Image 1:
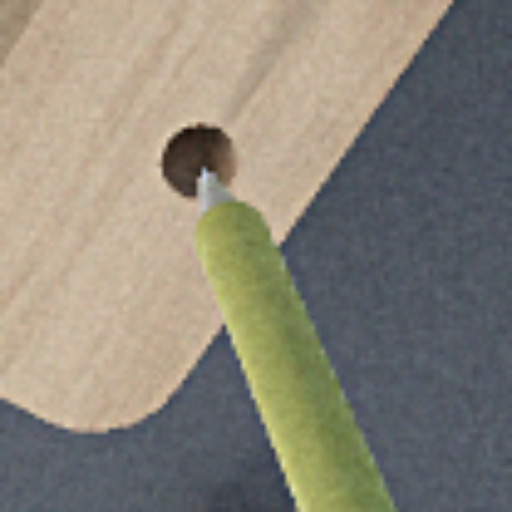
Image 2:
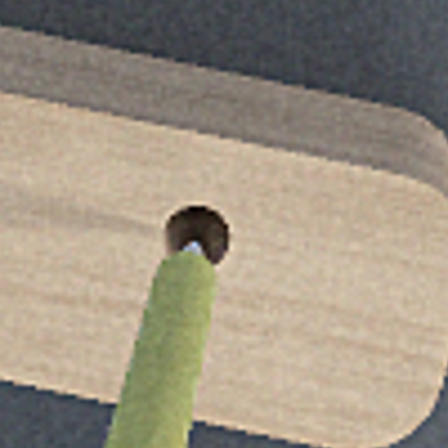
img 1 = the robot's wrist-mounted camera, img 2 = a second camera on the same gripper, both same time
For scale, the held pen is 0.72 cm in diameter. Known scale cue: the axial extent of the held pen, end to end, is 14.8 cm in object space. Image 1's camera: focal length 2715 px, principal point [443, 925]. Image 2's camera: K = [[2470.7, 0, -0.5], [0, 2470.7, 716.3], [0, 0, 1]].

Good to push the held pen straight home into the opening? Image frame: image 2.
Yes. It's lined up and straight, so push it straight in.
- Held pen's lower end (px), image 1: [204, 172]
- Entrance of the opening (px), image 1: [199, 162]
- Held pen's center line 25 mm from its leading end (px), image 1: [247, 274]
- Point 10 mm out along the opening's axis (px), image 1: [216, 201]
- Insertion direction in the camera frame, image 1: [-0.23, -0.60, 0.76]
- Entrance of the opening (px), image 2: [196, 238]
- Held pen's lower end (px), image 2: [194, 244]
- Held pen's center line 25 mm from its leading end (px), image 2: [179, 306]
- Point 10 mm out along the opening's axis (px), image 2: [191, 260]
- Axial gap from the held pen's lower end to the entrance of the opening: 2.8 mm
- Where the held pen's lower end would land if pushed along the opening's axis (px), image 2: [196, 238]
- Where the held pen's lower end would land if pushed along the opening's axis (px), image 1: [199, 161]
